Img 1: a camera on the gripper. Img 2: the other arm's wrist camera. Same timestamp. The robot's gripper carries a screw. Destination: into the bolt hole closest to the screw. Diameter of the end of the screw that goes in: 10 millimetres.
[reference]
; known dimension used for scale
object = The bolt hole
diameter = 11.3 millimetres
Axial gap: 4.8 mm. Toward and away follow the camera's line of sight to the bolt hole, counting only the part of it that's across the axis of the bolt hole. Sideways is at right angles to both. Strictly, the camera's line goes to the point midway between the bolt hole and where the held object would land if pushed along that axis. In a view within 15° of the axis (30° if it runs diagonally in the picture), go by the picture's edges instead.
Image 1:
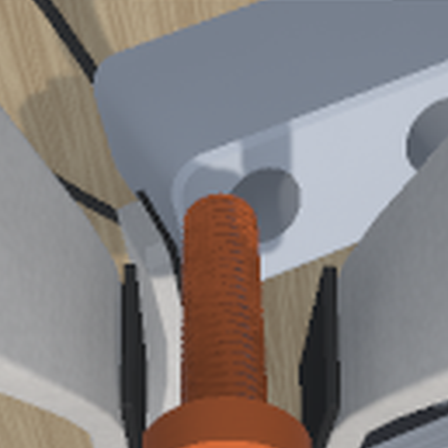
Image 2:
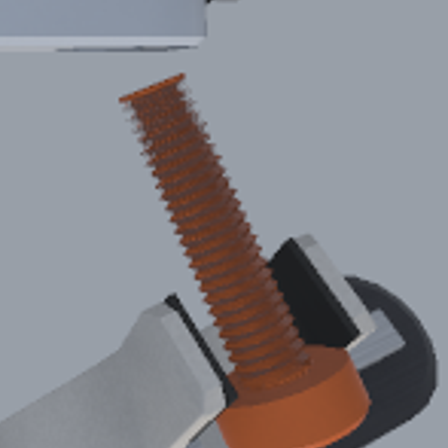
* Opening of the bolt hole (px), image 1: [263, 206]
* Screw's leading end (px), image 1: [220, 222]
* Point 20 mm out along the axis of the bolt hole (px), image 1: [324, 278]
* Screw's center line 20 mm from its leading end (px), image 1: [222, 327]
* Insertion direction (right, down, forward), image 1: [-0.36, -0.60, 0.71]
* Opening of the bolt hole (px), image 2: [99, 49]
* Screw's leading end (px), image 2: [150, 85]
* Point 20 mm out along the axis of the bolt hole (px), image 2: [102, 201]
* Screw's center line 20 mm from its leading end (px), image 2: [211, 225]
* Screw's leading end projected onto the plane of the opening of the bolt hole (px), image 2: [149, 50]
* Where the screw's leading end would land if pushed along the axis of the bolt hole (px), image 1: [207, 206]
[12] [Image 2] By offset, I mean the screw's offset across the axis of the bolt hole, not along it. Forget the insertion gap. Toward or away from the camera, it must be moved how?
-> Toward the camera
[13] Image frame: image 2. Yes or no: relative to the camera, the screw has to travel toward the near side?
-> Yes
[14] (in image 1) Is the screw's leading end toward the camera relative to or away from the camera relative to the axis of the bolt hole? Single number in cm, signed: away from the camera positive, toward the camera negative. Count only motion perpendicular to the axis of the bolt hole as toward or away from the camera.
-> -0.6
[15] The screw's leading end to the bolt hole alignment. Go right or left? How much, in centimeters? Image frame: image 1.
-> Right, 0.6 cm
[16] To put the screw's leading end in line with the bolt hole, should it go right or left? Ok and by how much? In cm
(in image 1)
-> Right, 0.6 cm
